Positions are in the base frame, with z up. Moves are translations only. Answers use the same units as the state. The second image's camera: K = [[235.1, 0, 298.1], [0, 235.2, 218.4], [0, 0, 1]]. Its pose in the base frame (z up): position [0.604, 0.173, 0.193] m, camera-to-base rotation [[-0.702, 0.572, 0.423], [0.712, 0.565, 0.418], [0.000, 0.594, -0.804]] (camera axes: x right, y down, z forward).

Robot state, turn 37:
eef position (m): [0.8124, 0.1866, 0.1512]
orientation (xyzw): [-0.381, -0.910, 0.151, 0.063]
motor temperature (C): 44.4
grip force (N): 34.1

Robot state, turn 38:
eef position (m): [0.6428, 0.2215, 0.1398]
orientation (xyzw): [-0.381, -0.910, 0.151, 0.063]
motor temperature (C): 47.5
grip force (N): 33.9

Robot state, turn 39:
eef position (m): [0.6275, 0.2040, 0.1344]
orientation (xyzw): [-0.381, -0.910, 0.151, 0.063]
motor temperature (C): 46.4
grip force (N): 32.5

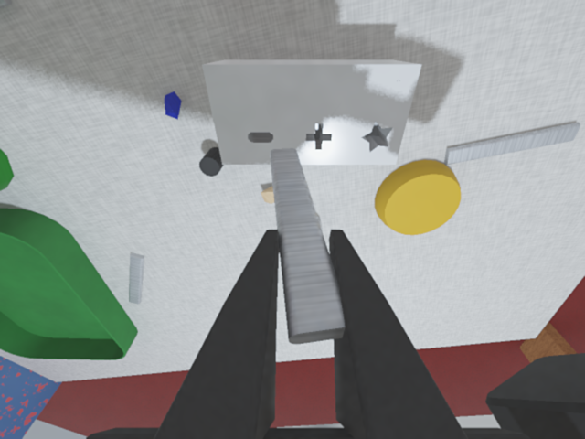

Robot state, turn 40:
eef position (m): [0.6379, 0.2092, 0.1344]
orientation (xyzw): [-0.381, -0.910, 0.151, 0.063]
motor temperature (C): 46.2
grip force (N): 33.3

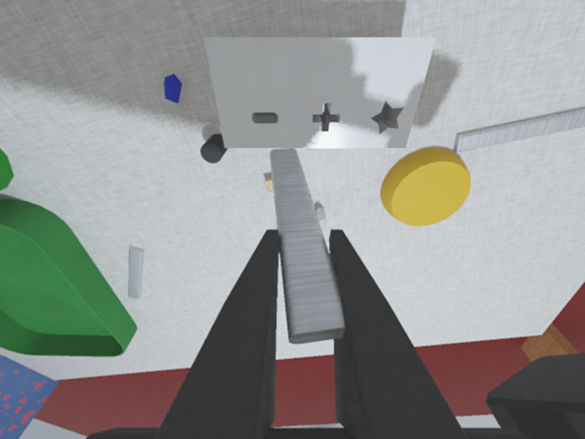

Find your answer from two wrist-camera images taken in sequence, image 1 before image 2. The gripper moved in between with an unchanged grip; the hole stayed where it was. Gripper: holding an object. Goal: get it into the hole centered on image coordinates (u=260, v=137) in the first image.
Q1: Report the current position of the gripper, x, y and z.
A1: [0.6379, 0.2092, 0.1344]

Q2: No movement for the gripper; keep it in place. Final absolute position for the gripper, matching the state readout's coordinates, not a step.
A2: [0.6379, 0.2092, 0.1344]

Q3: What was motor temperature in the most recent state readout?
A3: 46.2 C

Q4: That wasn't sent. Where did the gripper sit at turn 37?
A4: [0.8124, 0.1866, 0.1512]
